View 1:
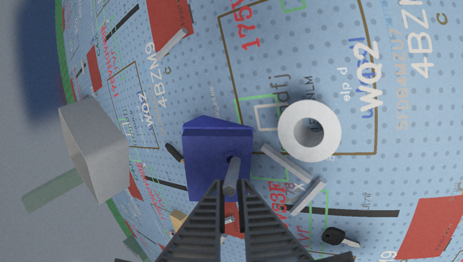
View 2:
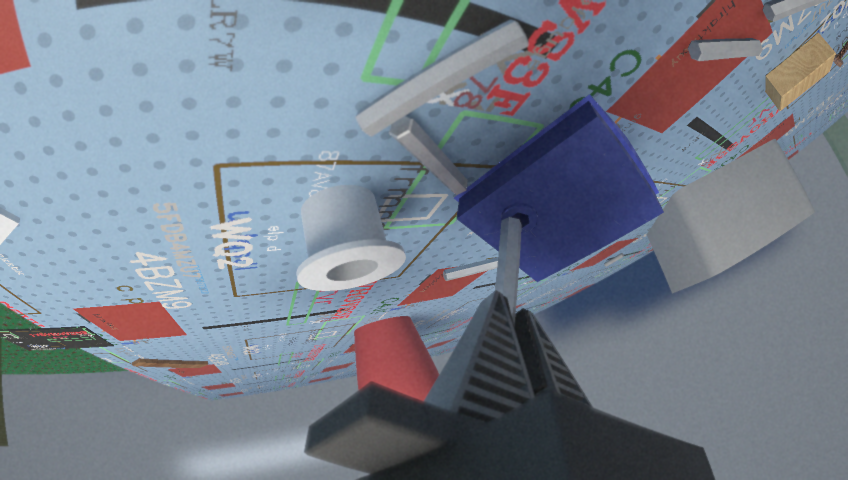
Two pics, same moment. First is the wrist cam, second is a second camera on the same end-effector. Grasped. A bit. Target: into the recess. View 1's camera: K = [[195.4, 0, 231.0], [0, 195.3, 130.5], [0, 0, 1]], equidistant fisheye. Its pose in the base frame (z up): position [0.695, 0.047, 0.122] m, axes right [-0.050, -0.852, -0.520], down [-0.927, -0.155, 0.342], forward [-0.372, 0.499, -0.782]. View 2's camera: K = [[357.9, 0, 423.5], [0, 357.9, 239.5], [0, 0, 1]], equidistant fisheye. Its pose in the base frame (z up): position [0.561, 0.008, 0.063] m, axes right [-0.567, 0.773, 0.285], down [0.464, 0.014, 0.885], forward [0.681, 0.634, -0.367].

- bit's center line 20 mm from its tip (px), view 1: (233, 172)
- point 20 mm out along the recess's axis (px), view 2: (521, 262)
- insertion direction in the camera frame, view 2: [0.16, -0.71, 0.69]
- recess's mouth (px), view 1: (231, 160)
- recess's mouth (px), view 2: (519, 220)
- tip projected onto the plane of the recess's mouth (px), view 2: (511, 217)

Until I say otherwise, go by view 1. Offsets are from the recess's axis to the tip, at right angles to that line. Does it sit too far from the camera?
No.
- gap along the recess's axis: 2.5 mm
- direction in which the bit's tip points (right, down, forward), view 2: [0.18, -0.86, 0.48]
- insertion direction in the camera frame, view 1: [-0.03, -0.42, 0.91]

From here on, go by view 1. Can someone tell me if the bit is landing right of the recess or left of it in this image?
It's landing right of it.

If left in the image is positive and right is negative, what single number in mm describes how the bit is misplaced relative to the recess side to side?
-3.2 mm
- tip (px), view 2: (511, 222)
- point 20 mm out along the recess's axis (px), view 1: (232, 177)
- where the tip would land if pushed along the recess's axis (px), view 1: (235, 158)
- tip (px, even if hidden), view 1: (235, 160)
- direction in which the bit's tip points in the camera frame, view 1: [0.10, -0.21, 0.97]

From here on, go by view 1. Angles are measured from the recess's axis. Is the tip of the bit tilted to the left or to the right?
The tip is tilted to the right.

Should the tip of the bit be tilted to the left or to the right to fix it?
The tip should be tilted to the left.

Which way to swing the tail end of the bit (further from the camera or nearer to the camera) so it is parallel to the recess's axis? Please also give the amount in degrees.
further, 13 degrees

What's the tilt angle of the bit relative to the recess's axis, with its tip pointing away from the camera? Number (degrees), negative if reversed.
13
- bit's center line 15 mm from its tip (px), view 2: (508, 259)

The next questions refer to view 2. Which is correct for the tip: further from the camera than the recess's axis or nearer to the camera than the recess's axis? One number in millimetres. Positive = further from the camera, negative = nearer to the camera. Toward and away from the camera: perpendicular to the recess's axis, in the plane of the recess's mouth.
-1.7
